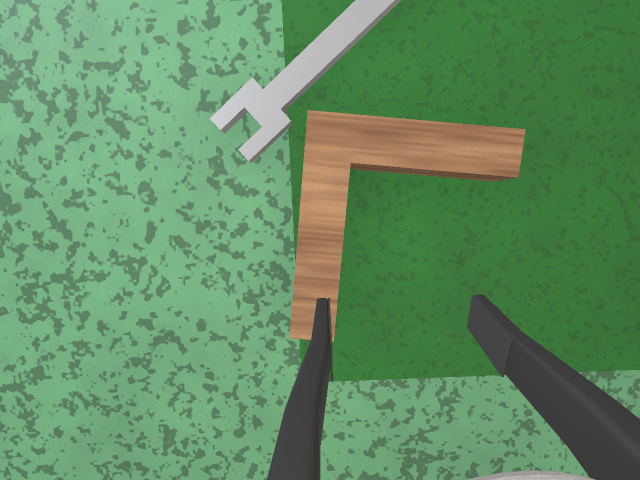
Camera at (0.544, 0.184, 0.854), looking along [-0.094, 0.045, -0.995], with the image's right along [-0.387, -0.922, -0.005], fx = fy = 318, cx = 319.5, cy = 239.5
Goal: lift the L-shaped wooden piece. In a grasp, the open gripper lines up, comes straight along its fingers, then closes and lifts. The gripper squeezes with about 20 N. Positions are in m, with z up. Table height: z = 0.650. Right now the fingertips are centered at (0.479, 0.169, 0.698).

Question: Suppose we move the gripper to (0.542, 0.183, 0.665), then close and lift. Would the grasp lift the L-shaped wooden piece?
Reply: Yes.
